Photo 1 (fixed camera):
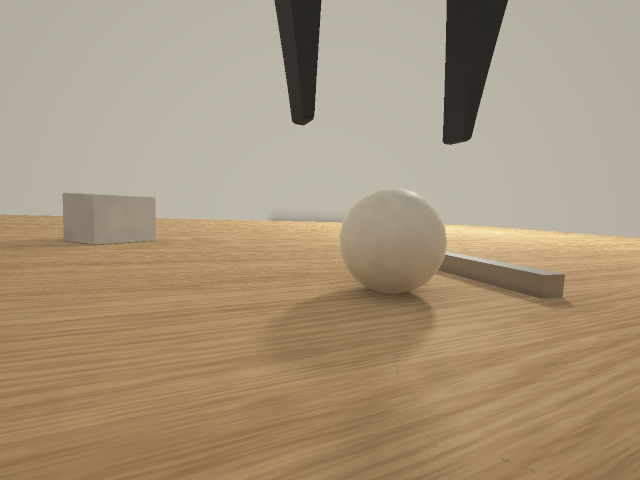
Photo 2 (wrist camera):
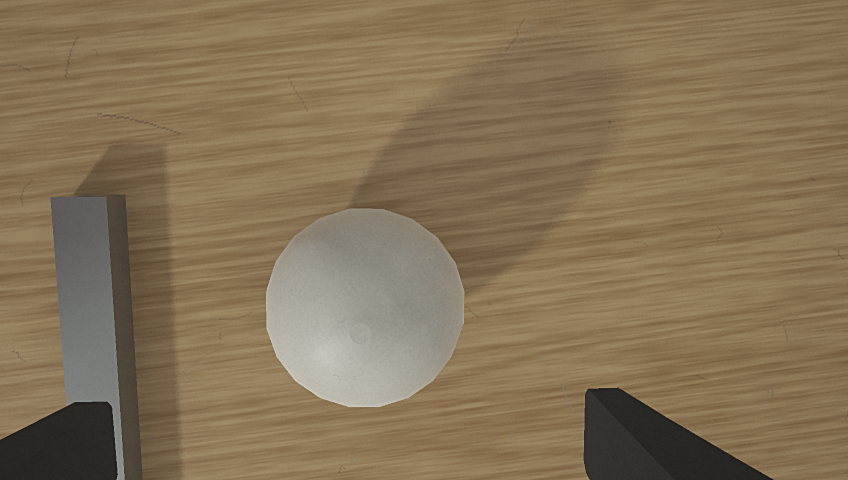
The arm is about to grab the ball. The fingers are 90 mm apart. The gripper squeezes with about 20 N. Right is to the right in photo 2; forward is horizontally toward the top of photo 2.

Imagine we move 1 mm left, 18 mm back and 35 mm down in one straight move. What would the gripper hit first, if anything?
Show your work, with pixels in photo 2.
Path of the gripper's tip: (352, 434) to (360, 442)
Height above the table: 85 mm to 50 mm
Nothing is in the way.
Answer: Nothing
